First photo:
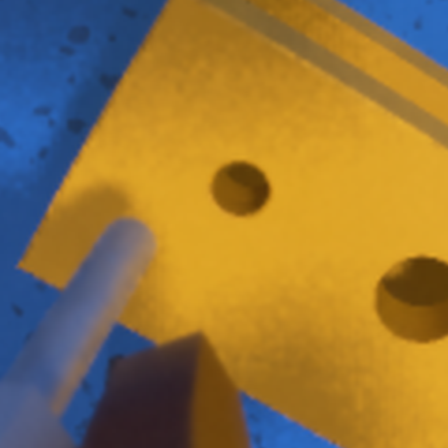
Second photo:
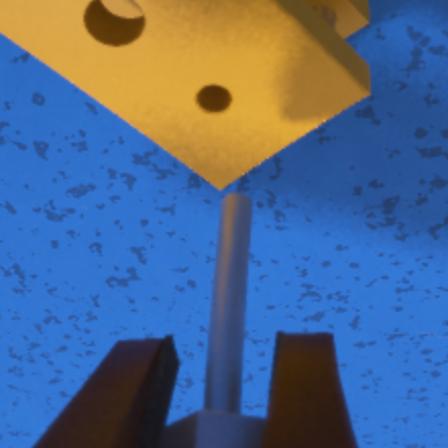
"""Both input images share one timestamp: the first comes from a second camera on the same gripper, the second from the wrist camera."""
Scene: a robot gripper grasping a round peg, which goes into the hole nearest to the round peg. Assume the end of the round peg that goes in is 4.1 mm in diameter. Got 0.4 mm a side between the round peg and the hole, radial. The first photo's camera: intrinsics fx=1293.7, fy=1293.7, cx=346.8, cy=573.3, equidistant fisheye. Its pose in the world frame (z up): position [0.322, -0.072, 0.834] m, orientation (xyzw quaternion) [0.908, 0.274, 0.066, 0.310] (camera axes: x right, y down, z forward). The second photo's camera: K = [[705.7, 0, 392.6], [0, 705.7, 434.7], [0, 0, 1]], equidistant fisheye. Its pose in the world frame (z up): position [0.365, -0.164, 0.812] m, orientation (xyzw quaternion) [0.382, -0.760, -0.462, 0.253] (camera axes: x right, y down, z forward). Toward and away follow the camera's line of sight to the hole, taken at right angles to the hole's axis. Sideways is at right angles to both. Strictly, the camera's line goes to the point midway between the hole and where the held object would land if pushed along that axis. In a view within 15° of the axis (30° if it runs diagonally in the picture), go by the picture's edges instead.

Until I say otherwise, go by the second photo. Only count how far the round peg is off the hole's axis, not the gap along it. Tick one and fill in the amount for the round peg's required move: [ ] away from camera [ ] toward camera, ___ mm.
Toward camera, 2.6 mm
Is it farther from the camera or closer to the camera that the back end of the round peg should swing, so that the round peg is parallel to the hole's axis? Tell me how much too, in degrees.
0.9° closer
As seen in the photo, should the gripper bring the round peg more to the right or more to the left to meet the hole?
It should bring it more to the left.
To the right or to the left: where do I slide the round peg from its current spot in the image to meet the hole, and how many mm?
To the left, 5.8 mm
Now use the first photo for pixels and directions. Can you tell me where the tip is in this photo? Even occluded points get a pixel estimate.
(128, 243)
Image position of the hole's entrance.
(239, 190)
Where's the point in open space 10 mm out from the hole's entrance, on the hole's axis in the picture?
(223, 233)
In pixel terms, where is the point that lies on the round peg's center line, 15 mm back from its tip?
(73, 331)
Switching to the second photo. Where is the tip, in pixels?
(237, 204)
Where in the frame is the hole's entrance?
(214, 99)
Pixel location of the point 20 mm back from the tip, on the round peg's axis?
(226, 333)
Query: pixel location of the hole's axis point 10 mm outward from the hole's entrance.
(203, 144)
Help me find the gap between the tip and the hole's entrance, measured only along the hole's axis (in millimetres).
17.6
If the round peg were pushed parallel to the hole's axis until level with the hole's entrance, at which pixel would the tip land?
(250, 120)
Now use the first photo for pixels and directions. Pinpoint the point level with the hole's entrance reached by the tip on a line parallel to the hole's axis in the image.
(169, 166)
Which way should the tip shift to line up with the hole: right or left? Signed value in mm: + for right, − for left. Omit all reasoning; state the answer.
6.3
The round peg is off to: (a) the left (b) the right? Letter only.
a
